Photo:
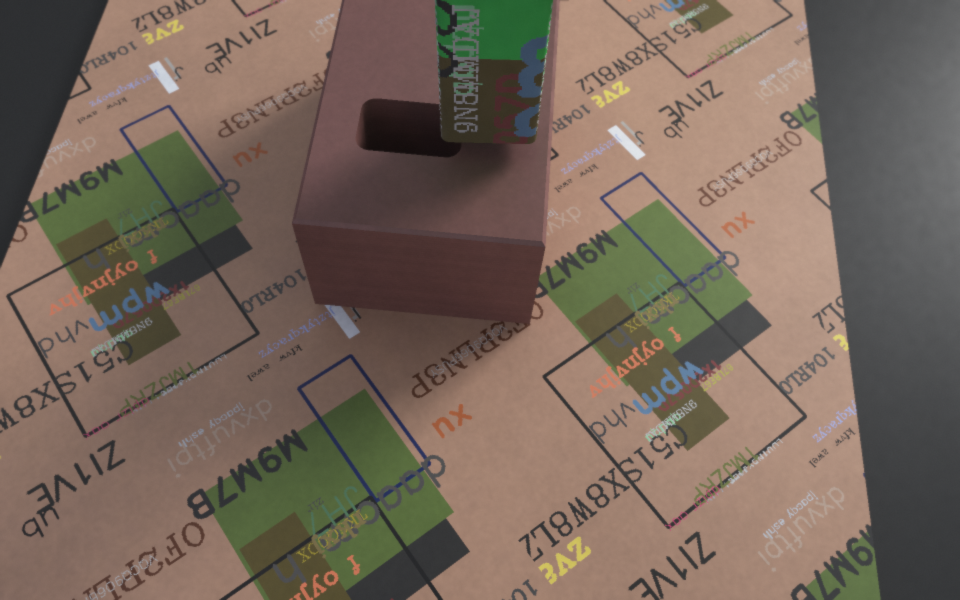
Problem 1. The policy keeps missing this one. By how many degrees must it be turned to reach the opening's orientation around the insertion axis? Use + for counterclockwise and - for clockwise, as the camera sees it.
-3.7°
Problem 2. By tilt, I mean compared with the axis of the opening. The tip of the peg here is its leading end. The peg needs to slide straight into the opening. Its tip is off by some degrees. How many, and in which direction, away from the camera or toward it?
2.3 degrees, away from the camera.
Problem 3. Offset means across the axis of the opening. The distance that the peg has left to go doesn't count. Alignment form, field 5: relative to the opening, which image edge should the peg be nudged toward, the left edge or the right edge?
Left edge
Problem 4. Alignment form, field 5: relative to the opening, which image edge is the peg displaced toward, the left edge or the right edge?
Right edge
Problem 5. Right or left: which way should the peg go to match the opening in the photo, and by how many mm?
Left, 10 mm
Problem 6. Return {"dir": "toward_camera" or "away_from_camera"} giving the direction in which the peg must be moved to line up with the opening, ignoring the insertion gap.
{"dir": "away_from_camera"}
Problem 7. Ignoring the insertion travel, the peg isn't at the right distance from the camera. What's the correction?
Move it farther from the camera.
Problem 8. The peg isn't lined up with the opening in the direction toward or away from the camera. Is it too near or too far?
Too near
